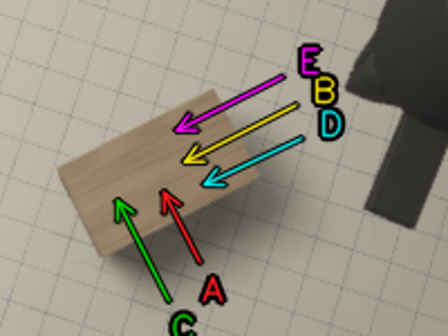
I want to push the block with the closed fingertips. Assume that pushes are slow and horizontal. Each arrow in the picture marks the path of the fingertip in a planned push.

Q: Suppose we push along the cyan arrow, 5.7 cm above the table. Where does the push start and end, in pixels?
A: From [301, 138] to [204, 184]

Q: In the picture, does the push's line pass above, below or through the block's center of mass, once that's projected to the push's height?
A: Below it

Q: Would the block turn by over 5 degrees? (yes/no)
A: yes
